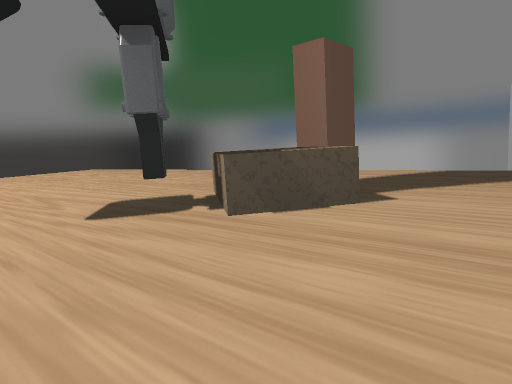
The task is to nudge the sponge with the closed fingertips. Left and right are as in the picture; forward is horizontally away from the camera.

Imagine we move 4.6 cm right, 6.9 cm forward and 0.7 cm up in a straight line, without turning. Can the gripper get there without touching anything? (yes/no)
no
